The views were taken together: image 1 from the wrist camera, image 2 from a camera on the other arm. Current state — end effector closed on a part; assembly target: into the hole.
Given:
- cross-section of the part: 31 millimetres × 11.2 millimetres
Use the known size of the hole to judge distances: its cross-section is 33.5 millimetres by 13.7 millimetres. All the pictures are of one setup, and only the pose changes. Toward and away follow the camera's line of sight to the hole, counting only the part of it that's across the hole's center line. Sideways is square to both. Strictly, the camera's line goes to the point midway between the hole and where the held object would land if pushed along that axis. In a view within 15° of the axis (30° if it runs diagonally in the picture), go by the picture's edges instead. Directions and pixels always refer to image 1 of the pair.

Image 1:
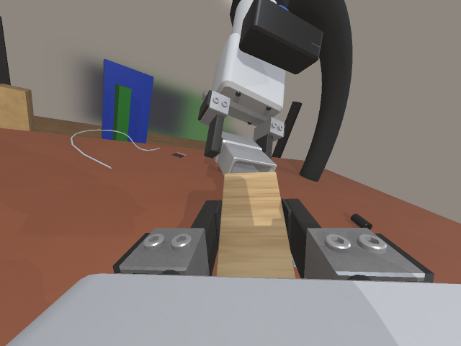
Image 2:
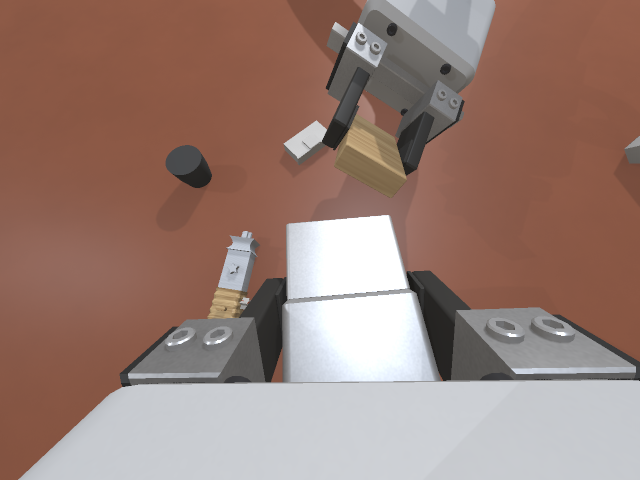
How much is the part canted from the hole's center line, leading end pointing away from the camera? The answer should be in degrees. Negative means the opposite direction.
-3
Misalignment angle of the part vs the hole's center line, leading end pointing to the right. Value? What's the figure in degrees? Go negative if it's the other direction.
+24
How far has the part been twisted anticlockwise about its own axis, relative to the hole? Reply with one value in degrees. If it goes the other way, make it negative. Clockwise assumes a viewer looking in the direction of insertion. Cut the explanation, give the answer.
+28
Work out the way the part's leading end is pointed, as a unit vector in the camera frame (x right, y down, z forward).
[0.04, -0.76, 0.64]

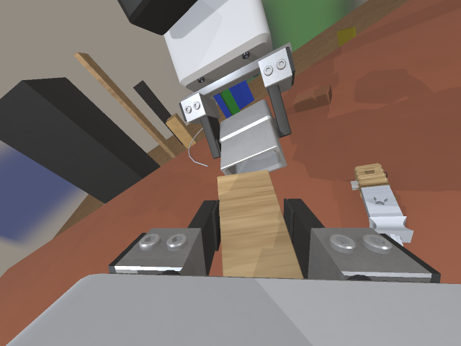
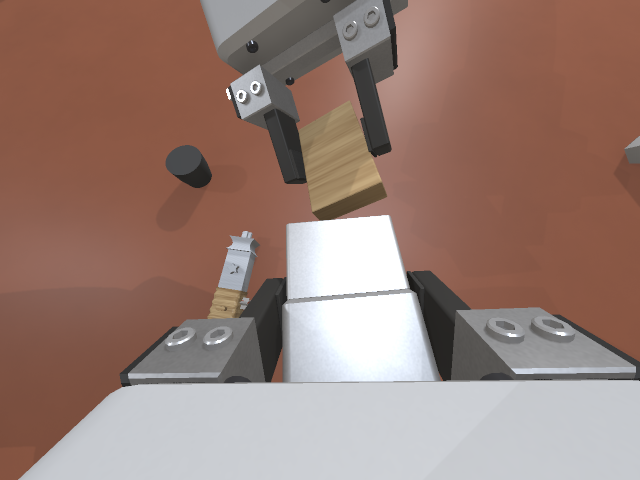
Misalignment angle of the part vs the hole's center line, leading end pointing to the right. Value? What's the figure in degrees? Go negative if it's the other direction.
-5
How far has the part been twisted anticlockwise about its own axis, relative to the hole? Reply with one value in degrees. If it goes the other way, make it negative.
-25
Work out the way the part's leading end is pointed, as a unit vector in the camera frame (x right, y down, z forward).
[-0.10, -0.76, 0.65]

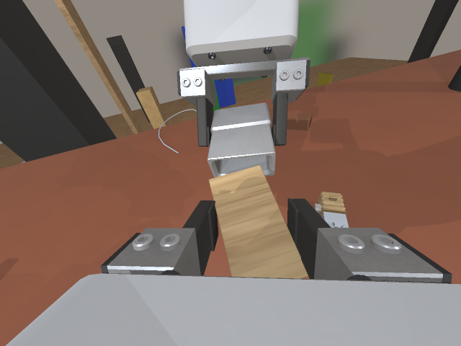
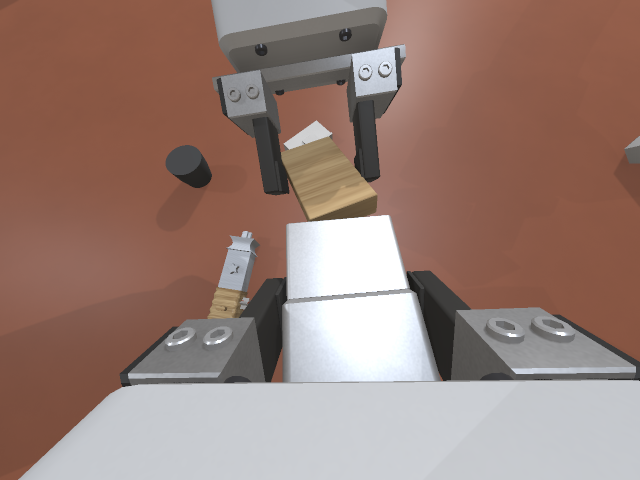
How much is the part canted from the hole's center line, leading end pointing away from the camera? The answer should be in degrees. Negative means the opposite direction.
-10
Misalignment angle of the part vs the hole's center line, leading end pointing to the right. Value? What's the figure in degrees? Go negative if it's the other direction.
-17
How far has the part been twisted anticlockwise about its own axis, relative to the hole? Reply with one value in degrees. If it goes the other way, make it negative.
-5
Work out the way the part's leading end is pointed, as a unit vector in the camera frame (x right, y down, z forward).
[-0.27, -0.83, 0.50]

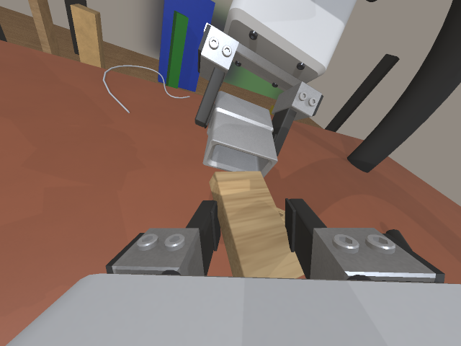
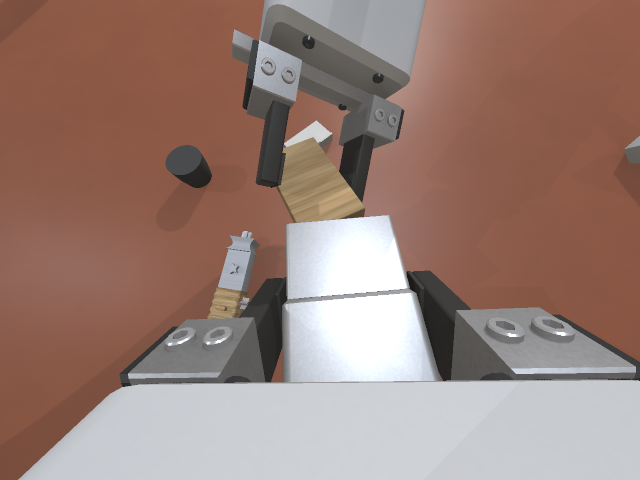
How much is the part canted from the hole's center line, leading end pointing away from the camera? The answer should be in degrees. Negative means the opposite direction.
-11
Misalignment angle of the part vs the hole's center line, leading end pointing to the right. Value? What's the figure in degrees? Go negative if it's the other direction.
-18
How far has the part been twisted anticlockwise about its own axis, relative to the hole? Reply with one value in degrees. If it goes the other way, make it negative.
-2
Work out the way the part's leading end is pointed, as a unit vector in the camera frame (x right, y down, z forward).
[-0.28, -0.83, 0.48]
